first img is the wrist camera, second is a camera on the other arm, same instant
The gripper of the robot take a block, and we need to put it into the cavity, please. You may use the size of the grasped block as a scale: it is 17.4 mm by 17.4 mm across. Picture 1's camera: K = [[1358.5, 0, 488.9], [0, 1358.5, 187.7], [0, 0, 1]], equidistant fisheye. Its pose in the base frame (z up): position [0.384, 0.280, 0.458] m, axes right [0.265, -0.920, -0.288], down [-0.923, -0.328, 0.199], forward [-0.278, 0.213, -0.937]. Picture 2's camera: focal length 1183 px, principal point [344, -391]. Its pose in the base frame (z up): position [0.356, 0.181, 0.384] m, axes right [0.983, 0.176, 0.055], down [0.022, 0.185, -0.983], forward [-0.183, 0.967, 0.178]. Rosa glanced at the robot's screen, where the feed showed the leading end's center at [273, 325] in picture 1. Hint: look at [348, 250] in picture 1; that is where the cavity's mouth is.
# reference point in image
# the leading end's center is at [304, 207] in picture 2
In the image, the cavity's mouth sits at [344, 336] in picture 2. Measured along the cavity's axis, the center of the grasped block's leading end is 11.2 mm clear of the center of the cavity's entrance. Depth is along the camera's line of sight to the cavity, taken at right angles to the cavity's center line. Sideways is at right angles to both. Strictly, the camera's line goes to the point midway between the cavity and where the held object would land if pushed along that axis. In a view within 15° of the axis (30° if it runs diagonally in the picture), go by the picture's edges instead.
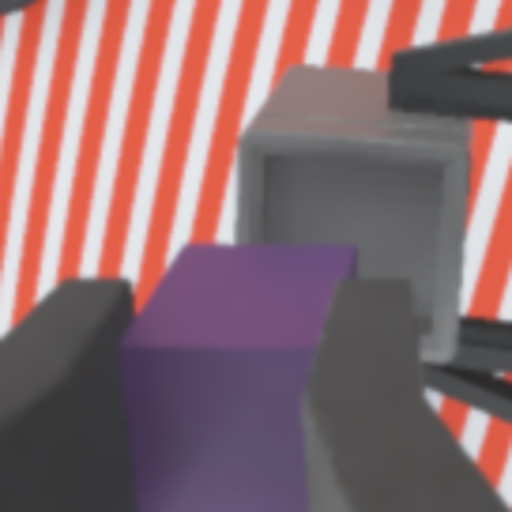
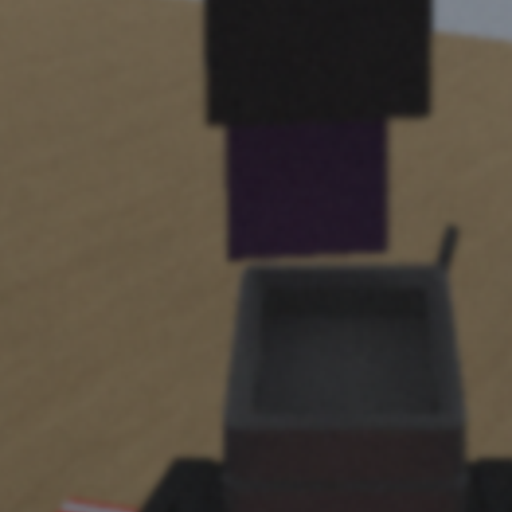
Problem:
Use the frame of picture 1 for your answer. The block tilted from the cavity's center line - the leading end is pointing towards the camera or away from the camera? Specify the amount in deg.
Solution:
0°
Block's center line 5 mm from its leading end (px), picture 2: [303, 166]
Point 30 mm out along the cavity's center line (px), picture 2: [344, 80]
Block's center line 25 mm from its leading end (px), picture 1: [230, 439]
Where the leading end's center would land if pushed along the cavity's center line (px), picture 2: [304, 296]
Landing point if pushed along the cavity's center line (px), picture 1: [288, 286]
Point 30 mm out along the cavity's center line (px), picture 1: [314, 365]
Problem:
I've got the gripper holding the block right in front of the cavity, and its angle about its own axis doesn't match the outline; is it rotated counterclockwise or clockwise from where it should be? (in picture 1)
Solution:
It's rotated 5° counterclockwise from where it should be.
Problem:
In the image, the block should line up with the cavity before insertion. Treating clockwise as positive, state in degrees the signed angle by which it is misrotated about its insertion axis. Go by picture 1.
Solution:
-5°
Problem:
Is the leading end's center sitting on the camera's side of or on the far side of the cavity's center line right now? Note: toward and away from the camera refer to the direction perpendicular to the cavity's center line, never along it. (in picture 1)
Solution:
Far side
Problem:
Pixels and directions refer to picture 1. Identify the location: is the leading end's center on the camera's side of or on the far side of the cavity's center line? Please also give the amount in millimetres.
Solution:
Far side, 6.2 mm
